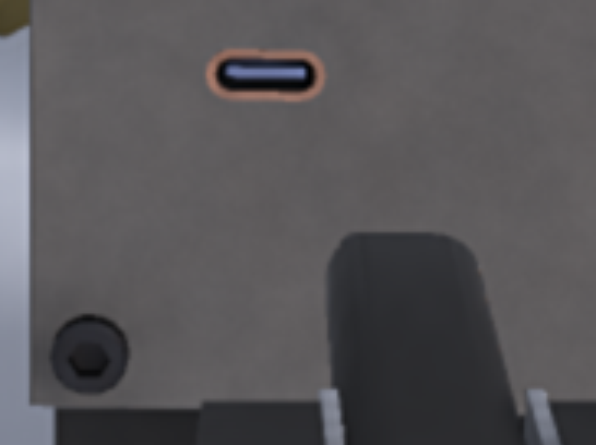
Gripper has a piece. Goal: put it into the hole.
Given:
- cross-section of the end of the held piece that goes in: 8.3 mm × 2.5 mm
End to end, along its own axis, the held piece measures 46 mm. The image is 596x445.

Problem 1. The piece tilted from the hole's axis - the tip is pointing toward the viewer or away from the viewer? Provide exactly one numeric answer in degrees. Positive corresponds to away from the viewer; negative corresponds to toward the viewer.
0
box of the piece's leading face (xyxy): [339, 231, 453, 265]
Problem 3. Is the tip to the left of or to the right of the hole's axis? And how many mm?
8.4 mm right
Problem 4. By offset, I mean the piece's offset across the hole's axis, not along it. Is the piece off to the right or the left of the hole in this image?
The right
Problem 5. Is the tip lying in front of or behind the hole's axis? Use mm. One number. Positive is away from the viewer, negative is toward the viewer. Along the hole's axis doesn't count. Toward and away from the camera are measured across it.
4.2
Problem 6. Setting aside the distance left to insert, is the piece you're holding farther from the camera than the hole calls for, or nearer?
Farther
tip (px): (396, 248)
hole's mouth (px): (265, 75)
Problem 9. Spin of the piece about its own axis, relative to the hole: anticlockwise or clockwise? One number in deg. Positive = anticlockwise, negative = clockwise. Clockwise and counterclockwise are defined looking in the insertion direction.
1
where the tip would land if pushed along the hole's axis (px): (368, 109)
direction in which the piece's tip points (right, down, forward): [0.02, -0.17, 0.98]
